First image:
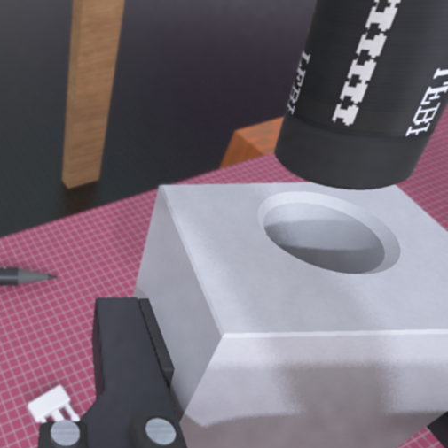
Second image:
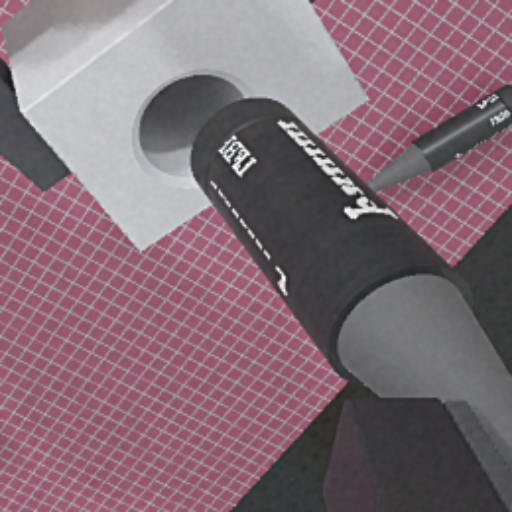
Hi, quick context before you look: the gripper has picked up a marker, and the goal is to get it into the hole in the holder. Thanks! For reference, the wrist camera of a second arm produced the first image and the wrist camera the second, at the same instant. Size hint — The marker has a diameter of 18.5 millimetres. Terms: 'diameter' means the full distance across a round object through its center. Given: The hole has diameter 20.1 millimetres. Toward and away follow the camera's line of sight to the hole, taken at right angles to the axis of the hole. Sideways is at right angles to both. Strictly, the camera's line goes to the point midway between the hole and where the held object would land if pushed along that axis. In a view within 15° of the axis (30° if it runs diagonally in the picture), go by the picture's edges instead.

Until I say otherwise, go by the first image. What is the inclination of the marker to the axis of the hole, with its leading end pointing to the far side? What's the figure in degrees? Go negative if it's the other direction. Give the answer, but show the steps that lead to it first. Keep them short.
If it were straight, the marker would be seen about 64° from end-on
It's seen about 65° from end-on
Its rear end leans 65 - 64 = 1° to the far side, so its leading end points to the near side
So: -1
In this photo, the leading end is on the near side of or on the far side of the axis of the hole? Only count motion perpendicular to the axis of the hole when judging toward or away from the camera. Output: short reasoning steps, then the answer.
The first image: leading end at (337, 163), hole at (325, 228)
The second image: leading end at (242, 147), hole at (196, 131)
Let g be the gap along the axis, d the offset away from the first image's camera, and s the offset to the right in the first image
s ≈ -3.3 mm
In the first image it looks 10.0 mm out along the axis: 0.84 g + 0.54 d + 0.01 s = 10.0
In the second image it looks 5.1 mm across the axis (right is positive): -0.59 d - 0.81 s = 5.1
Solving: g = 14.6 mm, d = -4.1 mm
So: near side
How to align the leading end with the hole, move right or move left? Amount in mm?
3.3 mm right
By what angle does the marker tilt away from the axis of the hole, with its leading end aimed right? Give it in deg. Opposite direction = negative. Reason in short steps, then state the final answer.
Leading end at (337, 163)
20 mm back along its center line: (390, 26)
If it were straight, that would be at (411, 29)
The difference has a component of 20.6 px left
At about 9.18 px/mm, that's 20.6 / 9.18 = 2.2 mm
Its rear end leans asin(2.2 / 20) = 6° that way, so its leading end points right
So: 6
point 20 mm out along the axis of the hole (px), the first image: (385, 129)
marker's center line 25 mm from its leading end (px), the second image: (311, 226)
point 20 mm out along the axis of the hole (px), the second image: (226, 184)
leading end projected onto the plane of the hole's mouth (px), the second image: (218, 110)
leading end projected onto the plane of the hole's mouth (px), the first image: (299, 232)
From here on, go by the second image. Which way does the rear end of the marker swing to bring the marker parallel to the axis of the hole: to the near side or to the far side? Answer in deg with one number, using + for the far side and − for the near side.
-4
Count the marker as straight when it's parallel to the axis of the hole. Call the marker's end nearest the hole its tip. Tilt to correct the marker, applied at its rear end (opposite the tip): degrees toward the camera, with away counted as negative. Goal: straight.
4°
